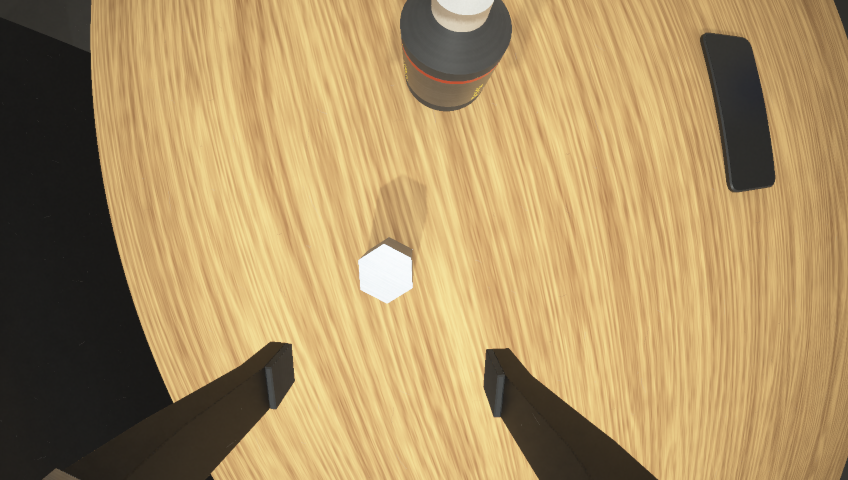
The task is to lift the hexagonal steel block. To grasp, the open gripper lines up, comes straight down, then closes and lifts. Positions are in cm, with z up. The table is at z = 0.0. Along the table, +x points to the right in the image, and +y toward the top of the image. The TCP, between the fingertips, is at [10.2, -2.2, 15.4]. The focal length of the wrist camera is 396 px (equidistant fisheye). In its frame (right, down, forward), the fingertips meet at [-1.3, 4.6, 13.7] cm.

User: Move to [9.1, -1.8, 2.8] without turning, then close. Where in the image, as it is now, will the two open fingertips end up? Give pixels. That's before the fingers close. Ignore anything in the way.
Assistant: [333, 280] and [438, 283]

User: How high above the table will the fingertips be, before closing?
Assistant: 2.8 cm

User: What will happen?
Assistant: It's held firmly, and lifts cleanly.
